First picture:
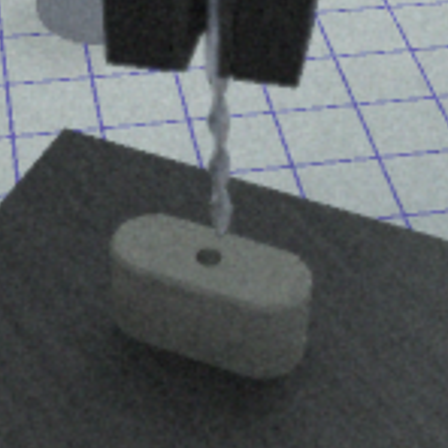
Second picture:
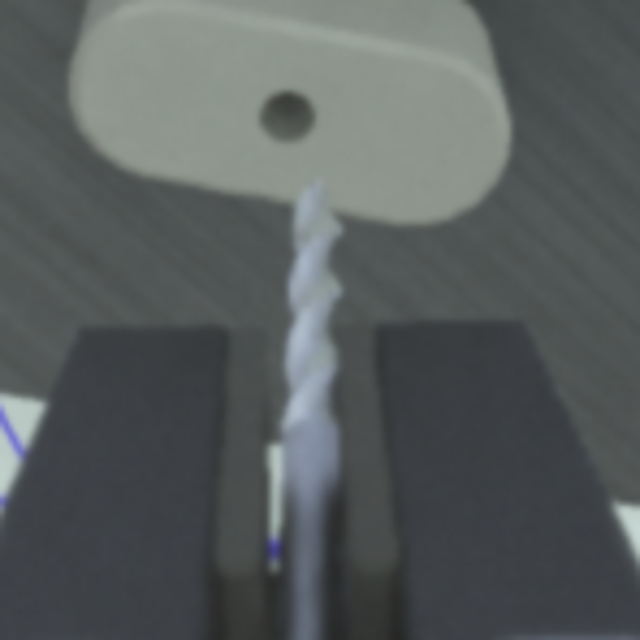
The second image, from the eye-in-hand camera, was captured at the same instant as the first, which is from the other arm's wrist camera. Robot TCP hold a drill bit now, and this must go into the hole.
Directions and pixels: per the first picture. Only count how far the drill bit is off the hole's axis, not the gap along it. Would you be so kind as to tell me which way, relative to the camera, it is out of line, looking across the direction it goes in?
Toward the camera
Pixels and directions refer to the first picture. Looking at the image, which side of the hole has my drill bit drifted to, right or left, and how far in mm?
Right, 2 mm
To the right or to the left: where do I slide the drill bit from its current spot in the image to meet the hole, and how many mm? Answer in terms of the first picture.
To the left, 2 mm
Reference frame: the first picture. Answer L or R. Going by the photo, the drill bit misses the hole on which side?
R
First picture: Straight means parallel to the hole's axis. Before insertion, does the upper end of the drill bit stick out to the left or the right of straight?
left
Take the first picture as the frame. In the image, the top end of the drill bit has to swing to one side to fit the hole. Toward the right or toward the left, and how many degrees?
Toward the right, 2°
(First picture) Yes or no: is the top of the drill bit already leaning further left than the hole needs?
yes
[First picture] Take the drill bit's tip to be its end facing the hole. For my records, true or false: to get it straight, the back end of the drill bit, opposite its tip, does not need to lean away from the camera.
False
